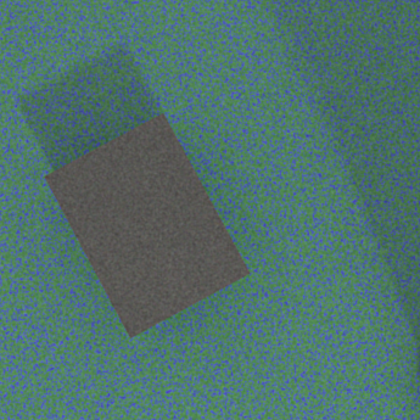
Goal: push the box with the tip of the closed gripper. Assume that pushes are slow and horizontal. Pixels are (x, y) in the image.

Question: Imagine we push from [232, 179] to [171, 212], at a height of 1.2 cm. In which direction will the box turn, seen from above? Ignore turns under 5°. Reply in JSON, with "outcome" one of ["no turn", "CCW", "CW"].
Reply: {"outcome": "no turn"}
